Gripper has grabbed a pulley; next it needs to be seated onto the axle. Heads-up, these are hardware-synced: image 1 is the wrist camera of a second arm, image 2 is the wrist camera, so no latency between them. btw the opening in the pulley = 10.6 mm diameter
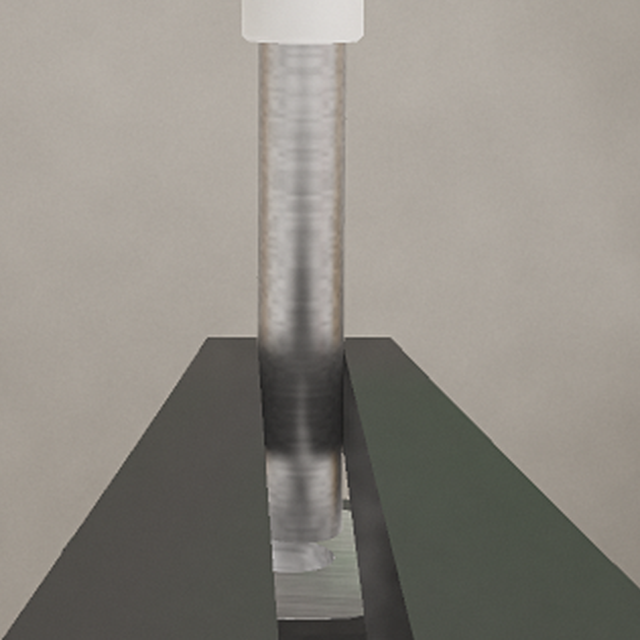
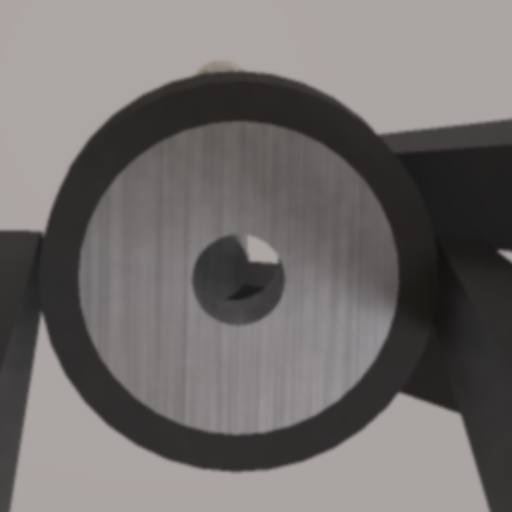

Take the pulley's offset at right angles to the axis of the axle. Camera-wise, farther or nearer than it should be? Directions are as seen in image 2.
Nearer
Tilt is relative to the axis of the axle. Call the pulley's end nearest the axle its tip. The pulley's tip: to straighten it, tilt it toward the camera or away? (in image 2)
Toward, by 2°.
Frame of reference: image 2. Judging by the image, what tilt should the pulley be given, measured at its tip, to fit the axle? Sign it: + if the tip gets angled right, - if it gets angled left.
2°
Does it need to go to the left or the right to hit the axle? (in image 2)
left
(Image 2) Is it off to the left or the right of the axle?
right
